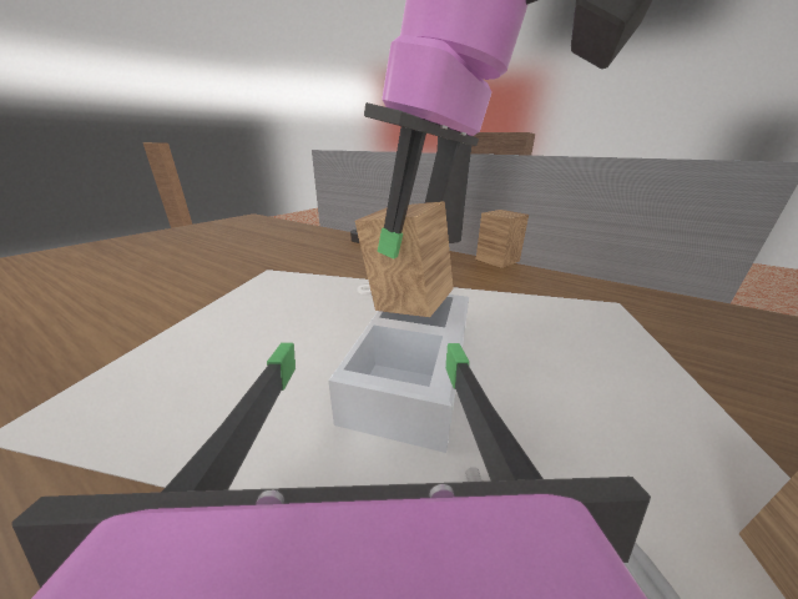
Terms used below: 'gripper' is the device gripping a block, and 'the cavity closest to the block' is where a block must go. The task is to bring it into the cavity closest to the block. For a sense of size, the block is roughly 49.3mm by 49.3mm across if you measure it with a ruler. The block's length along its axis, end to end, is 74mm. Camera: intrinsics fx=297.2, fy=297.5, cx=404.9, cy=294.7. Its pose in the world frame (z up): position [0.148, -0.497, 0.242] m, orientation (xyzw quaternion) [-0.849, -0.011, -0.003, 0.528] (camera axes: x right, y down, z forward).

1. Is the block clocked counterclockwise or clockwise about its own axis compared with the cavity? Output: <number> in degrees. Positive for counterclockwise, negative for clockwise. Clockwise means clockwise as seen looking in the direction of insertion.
-14

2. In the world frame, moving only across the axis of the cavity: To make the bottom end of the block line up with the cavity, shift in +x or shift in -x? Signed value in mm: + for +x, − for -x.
3

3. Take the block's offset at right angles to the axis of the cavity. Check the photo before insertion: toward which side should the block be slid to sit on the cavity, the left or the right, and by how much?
The right, 3 mm

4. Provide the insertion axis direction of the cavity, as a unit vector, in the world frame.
[0.00, 0.00, -1.00]

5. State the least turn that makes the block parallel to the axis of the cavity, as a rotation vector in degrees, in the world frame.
[1, 10, 0]

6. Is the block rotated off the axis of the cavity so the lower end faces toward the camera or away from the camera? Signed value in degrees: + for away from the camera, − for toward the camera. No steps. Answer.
-1

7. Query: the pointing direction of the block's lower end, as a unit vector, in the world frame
[0.17, -0.02, -0.98]

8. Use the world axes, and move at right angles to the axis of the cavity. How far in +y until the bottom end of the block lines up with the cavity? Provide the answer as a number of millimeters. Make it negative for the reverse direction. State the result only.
-1

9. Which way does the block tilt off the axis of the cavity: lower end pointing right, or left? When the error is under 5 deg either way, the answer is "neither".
Right

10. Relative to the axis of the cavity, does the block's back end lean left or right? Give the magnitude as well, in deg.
10 deg left

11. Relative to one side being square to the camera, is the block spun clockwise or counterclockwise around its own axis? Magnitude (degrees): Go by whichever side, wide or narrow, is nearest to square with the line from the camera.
31 deg clockwise
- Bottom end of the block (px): (415, 299)
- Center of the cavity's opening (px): (418, 306)
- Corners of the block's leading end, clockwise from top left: (375, 310), (403, 285), (453, 289), (430, 317)
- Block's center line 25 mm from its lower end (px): (410, 272)
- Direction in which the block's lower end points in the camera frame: [0.16, 0.90, 0.42]
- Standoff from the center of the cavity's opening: 6 mm
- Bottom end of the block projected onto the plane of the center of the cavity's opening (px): (415, 306)
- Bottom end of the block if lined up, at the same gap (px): (418, 300)
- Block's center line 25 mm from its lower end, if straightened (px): (416, 272)
